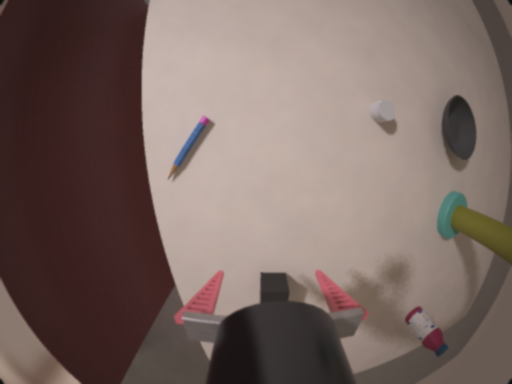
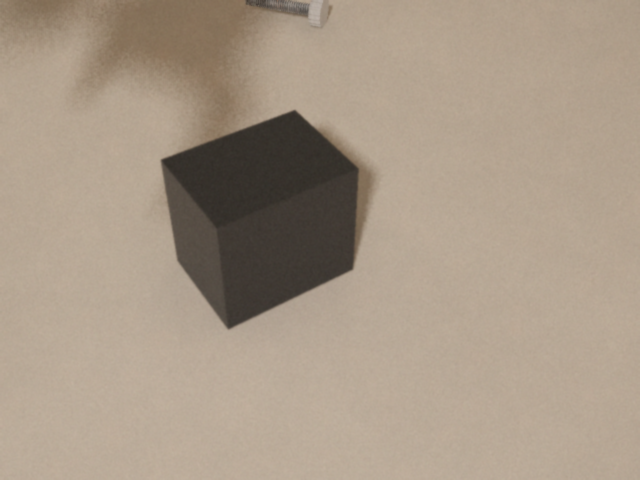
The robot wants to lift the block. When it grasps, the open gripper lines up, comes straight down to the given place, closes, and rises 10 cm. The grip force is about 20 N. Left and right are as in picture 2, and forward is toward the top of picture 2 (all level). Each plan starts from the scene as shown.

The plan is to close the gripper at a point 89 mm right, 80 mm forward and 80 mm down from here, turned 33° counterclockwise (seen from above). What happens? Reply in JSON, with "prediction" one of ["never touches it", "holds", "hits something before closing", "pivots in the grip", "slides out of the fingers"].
{"prediction": "slides out of the fingers"}

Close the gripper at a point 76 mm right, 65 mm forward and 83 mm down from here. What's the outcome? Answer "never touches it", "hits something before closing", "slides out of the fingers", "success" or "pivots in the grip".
success

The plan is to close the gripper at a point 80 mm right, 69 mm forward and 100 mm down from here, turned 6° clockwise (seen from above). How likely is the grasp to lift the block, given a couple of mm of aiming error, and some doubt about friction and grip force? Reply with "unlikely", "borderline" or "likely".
likely
